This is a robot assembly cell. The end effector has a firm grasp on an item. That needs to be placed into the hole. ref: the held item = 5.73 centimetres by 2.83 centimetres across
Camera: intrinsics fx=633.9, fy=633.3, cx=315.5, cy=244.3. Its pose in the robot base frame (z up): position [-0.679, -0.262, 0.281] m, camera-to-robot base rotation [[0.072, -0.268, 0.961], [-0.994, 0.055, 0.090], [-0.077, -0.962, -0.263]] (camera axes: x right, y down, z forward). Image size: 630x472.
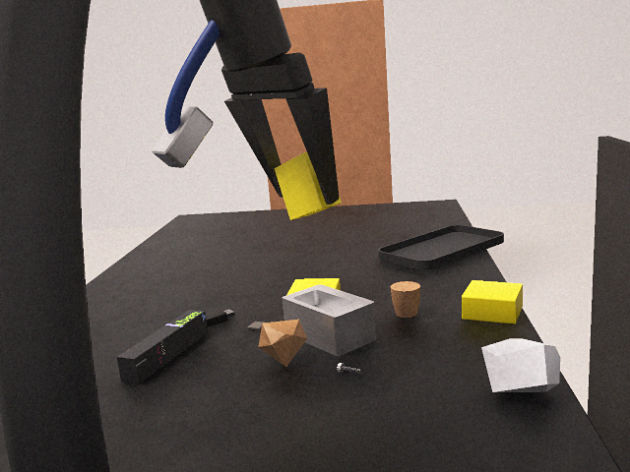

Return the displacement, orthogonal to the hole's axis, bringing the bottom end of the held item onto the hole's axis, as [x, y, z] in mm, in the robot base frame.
[0.5, -0.2, 0.0]
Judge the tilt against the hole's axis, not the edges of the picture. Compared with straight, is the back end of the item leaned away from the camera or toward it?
Away from the camera
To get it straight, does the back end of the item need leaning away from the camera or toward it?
Toward the camera
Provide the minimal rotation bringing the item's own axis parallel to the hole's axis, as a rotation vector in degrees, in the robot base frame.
[14, -14, 0]
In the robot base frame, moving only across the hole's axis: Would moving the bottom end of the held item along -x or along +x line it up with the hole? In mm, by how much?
Unclear from this view: probably between 3.0 mm -x and 10.0 mm +x. A closer look or another angle would help.
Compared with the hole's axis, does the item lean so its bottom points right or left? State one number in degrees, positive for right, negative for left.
13
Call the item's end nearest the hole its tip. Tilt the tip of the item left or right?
Left
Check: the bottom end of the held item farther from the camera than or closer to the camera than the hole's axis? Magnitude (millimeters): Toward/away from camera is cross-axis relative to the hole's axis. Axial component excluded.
Unclear from this view: probably between 7.0 mm closer and 7.0 mm farther. A closer look or another angle would help.
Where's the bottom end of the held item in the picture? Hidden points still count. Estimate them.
[315, 211]
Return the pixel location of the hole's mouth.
[322, 300]
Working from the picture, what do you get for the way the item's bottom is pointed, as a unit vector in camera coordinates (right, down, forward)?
[0.30, 0.95, 0.00]
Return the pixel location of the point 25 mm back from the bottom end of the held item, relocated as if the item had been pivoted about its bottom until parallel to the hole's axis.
[313, 188]
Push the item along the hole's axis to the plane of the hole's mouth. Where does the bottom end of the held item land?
[322, 300]
